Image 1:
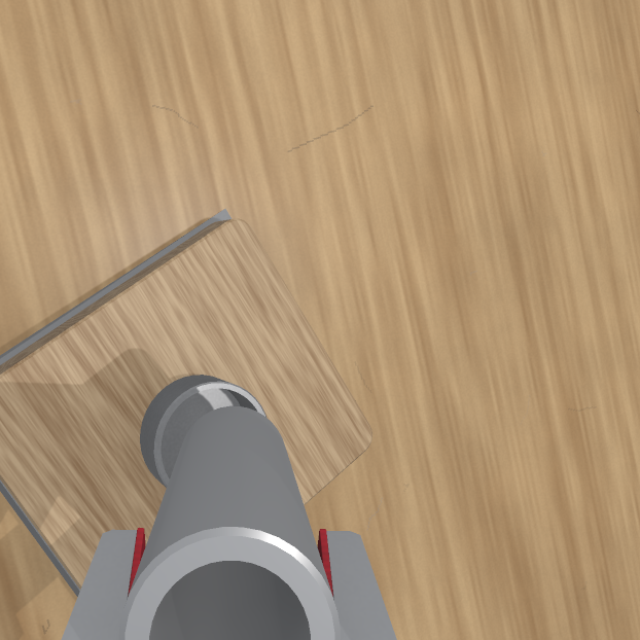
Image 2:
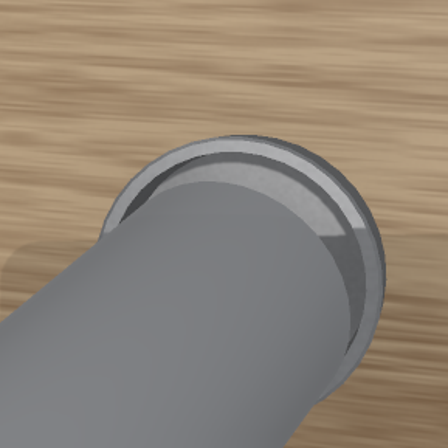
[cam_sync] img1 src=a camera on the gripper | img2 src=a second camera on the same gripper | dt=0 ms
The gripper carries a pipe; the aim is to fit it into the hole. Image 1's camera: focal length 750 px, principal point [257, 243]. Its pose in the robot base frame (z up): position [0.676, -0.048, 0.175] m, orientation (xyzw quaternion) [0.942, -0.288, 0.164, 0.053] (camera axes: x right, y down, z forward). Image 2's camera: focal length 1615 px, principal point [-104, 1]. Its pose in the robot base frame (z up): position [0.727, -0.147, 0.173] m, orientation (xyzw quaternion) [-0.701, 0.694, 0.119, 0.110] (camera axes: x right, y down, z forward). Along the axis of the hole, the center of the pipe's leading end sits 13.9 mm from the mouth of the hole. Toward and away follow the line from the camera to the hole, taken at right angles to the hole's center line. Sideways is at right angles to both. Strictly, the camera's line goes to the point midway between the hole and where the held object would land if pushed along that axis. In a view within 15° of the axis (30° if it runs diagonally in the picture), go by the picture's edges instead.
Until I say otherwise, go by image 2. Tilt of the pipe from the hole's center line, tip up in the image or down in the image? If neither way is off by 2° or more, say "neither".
Up
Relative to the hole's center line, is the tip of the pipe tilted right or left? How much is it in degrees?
14° right
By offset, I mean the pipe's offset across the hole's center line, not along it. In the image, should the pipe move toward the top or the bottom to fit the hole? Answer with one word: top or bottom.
top
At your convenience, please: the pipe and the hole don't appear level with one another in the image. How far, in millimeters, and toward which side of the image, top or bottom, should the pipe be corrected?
Toward the top, 0.8 mm
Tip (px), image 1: [233, 460]
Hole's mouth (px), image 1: [214, 443]
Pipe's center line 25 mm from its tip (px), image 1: [232, 486]
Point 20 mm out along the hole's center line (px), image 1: [243, 461]
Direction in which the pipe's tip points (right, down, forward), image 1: [-0.03, 0.06, 1.00]
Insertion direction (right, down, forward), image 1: [-0.40, 0.03, 0.92]
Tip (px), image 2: [226, 300]
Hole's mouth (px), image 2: [233, 279]
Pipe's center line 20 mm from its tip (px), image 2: [152, 378]
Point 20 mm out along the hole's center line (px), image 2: [211, 298]
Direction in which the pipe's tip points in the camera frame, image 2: [0.53, -0.23, 0.82]
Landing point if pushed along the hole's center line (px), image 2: [241, 286]
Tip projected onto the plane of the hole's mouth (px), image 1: [214, 448]
